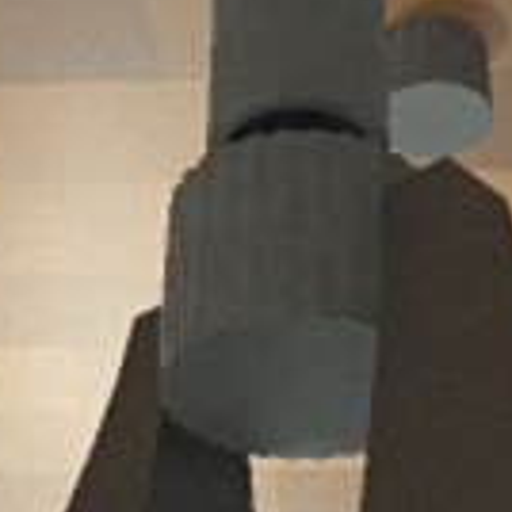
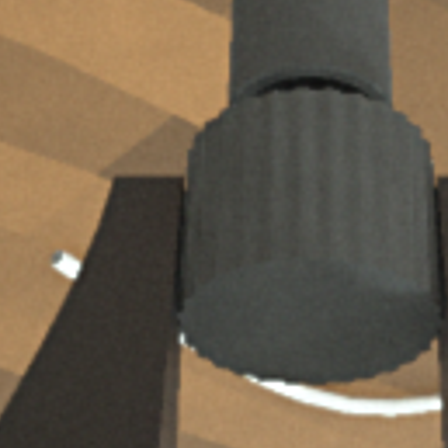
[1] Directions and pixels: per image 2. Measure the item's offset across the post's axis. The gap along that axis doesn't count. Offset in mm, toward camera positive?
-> 1 mm

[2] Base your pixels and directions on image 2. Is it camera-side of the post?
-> Yes.

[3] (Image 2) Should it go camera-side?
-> No.
